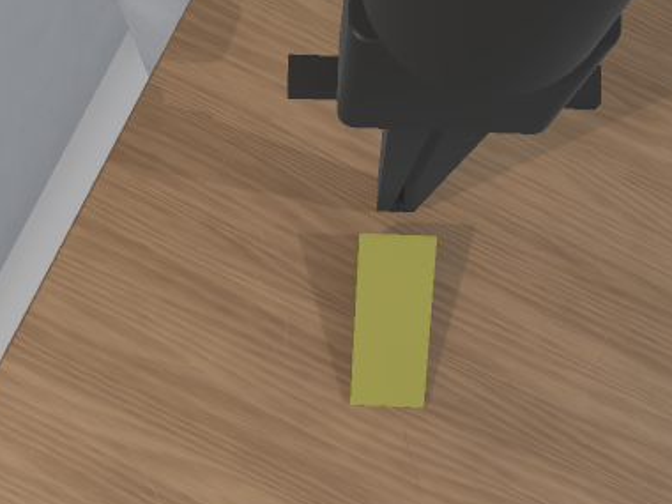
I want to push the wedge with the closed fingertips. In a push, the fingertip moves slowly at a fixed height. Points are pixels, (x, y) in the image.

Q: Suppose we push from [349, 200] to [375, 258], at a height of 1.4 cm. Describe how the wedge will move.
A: It slides along with almost no turn.

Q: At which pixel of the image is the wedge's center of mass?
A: [391, 302]

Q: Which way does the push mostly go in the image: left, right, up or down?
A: down
